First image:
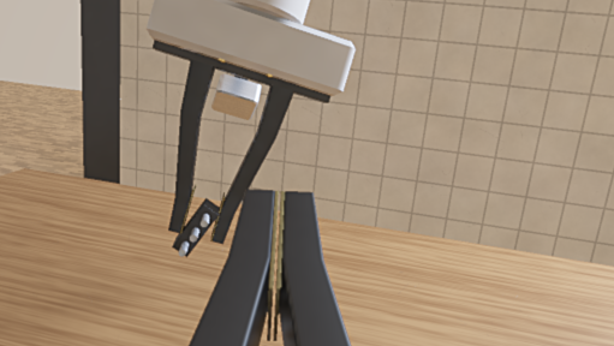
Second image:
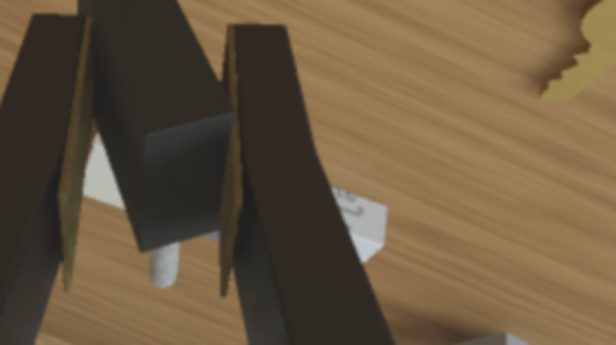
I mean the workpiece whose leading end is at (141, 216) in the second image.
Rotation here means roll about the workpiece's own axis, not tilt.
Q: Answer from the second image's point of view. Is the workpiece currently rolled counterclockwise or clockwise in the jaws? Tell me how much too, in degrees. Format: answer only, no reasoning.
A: counterclockwise, 20.6°
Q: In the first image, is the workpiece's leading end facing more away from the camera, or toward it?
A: toward
